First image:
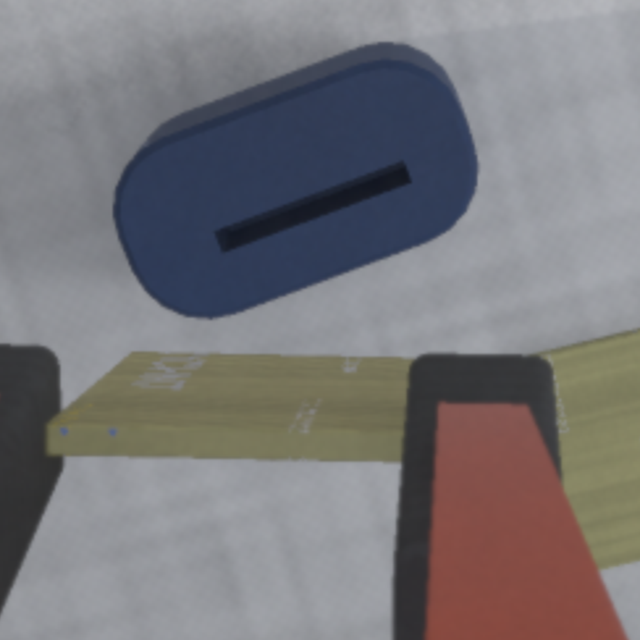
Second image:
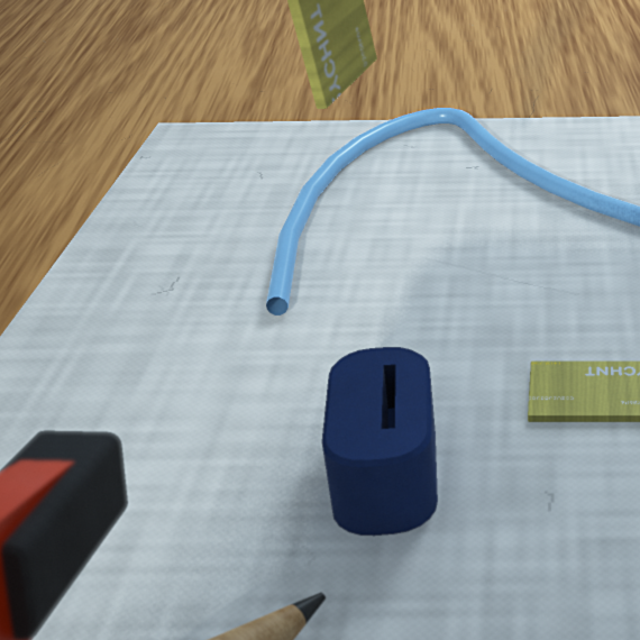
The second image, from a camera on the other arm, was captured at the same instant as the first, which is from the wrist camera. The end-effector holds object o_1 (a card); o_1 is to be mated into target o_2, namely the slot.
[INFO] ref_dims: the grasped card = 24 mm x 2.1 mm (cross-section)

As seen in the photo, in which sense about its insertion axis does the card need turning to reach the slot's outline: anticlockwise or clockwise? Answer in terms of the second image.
anticlockwise
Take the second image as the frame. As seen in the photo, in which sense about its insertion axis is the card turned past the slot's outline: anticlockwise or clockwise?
clockwise
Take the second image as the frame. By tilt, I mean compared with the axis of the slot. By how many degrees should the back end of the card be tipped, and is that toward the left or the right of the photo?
7°, toward the right.
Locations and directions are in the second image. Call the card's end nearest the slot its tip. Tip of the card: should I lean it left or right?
Left.
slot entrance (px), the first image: [313, 206]
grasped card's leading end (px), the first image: [275, 366]
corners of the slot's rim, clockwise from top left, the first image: [213, 231], [403, 160], [412, 182], [222, 253]
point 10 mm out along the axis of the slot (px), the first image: [309, 223]
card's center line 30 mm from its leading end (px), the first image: [229, 438]
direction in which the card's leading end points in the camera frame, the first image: [-0.01, -0.05, 1.00]
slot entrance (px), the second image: [388, 395]
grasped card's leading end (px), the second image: [348, 83]
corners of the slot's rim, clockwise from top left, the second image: [383, 365], [395, 364], [395, 428], [381, 429]
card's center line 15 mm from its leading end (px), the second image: [329, 7]
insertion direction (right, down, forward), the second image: [0.01, 0.84, 0.53]
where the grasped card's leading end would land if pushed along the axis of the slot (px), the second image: [383, 395]
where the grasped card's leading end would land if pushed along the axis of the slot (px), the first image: [309, 198]
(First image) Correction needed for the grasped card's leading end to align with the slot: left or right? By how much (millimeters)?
0 mm
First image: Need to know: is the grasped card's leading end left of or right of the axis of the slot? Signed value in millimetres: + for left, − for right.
0
